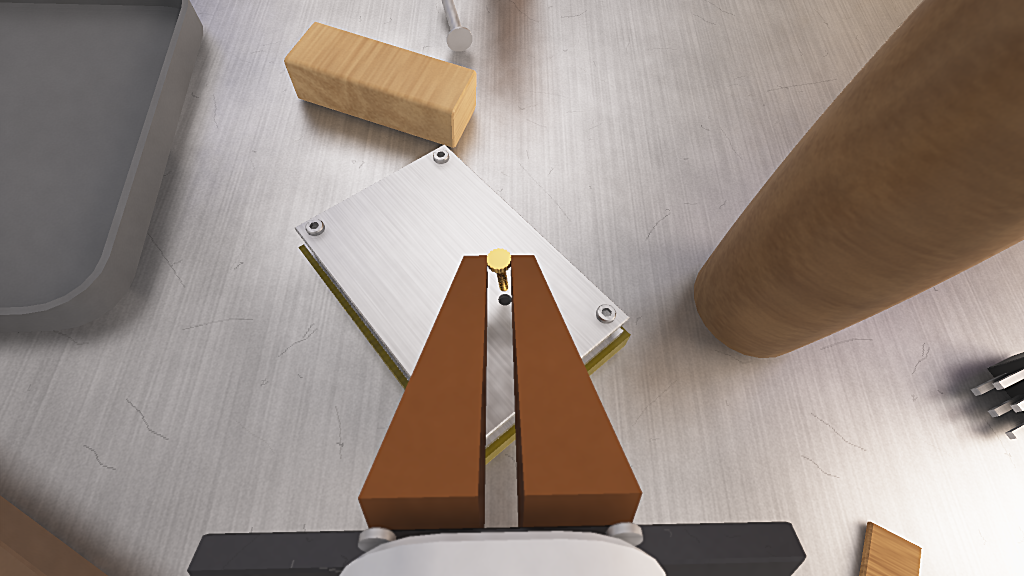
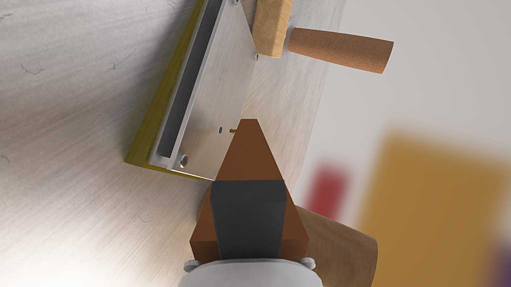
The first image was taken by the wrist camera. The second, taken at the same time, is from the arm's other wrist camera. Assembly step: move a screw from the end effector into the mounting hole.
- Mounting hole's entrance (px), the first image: (504,299)
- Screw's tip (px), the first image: (504,287)
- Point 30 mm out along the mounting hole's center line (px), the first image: (505,244)
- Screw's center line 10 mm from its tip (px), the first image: (501,270)
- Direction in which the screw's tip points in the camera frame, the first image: [0.08, 0.49, 0.87]
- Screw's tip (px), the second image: (230,130)
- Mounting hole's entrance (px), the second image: (220,130)
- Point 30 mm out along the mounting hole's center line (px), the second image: (268,140)
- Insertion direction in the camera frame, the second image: [-0.94, -0.21, 0.25]
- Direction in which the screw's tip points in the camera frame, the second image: [-0.94, -0.14, 0.32]
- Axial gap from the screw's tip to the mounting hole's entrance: 6.1 mm
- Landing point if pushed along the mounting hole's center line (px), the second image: (221,129)
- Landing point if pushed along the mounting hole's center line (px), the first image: (504,297)
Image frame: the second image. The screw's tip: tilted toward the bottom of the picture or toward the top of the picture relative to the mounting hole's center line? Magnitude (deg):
Hard to tell from this view: probably between 9° up and 20° down. A closer look or another angle would help.
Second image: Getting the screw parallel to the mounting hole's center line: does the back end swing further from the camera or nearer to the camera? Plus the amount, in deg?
Hard to tell from this view: somewhere between 7° nearer and 22° further. I'd look again from closer, or from another side.
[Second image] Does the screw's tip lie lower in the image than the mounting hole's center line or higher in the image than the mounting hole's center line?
Higher
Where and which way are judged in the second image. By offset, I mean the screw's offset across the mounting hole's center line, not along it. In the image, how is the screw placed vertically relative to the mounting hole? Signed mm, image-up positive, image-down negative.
+0.8 mm
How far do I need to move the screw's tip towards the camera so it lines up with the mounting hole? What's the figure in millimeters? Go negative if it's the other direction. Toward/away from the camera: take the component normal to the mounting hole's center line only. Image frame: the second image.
+0.5
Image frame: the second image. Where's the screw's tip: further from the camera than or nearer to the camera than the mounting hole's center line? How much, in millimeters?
0.5 mm further
